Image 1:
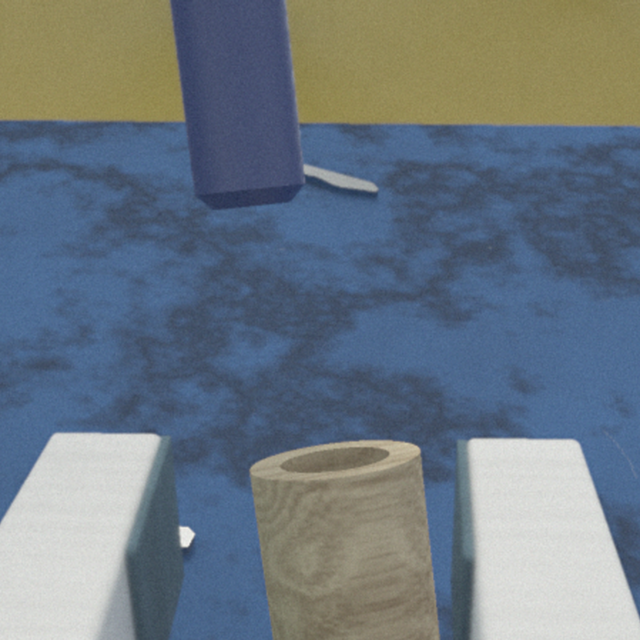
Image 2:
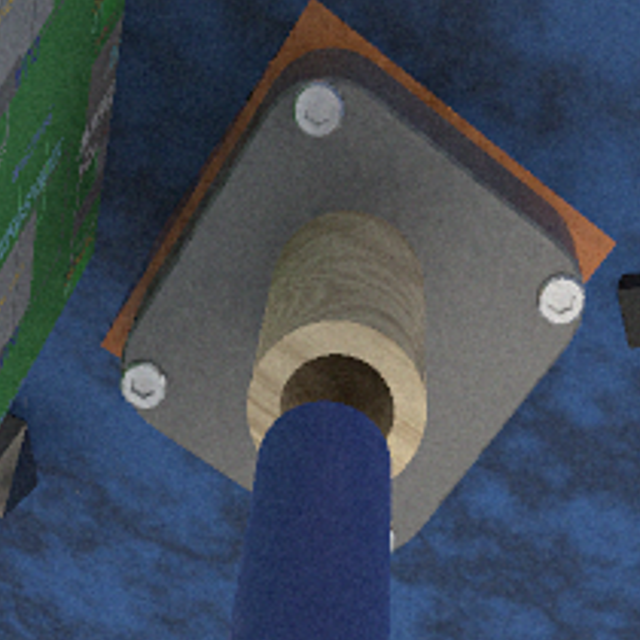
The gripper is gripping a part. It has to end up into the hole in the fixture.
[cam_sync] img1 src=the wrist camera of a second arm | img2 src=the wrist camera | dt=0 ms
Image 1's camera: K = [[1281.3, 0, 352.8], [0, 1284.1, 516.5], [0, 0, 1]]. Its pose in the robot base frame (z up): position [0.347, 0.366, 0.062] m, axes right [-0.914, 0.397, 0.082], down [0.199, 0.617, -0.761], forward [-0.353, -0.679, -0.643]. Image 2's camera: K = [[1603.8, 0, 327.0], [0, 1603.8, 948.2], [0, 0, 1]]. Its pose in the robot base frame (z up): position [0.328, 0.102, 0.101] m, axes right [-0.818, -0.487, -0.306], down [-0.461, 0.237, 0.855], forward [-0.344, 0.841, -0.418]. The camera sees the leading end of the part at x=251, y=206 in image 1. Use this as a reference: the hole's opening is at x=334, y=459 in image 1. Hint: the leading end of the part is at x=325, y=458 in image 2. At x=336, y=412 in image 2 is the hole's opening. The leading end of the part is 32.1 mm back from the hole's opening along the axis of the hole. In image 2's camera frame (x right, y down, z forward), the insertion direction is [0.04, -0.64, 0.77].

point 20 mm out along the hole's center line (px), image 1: x=315, y=301
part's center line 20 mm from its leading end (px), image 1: x=231, y=35
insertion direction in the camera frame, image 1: [0.12, 0.96, 0.25]
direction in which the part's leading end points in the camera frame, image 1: [0.10, 0.96, 0.25]
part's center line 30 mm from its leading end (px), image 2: x=312, y=601
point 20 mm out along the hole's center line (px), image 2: x=330, y=480
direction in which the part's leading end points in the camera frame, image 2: [0.04, -0.65, 0.76]
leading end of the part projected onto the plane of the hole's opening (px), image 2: x=336, y=348
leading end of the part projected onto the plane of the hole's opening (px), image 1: x=285, y=458
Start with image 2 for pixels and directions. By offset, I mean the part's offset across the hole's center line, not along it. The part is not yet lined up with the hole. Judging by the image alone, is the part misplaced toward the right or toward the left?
Toward the left
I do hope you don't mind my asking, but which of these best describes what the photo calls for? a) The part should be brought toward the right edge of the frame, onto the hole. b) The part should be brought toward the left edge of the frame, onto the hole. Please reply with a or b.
a
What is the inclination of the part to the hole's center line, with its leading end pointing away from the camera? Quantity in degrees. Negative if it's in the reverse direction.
-1
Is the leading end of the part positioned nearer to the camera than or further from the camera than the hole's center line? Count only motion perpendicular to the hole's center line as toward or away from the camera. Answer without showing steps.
nearer
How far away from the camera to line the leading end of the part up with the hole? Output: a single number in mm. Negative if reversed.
8
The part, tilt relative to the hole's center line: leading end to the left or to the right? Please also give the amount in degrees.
0°
